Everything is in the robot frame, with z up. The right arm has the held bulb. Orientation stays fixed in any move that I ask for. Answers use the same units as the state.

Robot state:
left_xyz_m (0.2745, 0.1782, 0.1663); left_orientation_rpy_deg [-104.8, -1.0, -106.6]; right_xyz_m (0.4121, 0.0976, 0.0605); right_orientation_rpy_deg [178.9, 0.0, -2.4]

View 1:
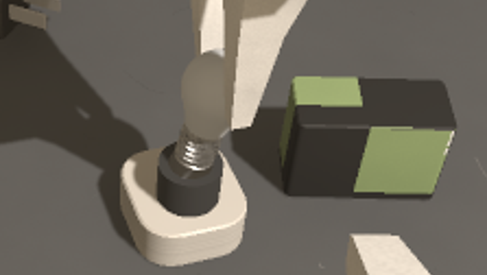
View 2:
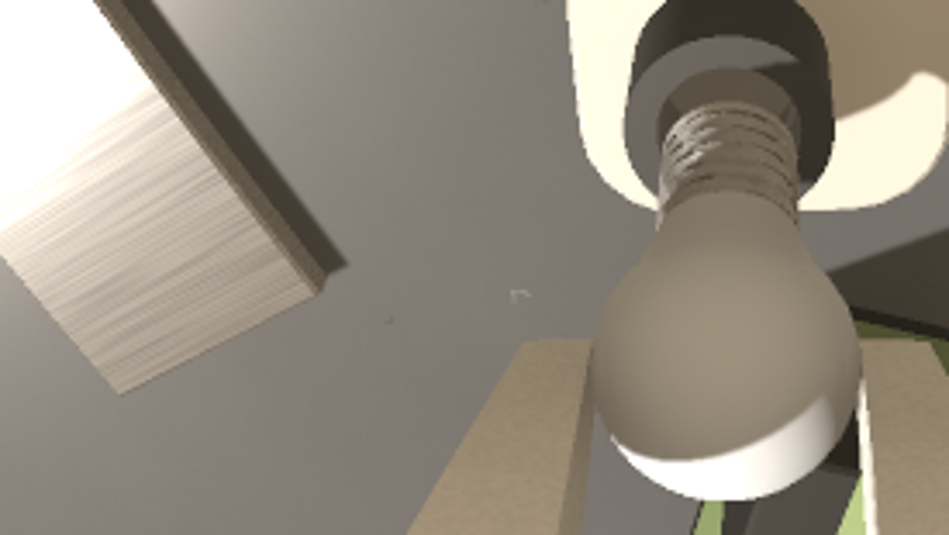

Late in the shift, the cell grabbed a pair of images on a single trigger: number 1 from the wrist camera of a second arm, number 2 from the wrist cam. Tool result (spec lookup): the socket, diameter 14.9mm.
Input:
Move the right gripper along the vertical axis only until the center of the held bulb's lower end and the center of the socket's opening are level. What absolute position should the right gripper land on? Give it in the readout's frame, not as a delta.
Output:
(0.4121, 0.0976, 0.0580)

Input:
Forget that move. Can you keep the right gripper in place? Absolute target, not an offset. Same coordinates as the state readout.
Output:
(0.4121, 0.0976, 0.0605)
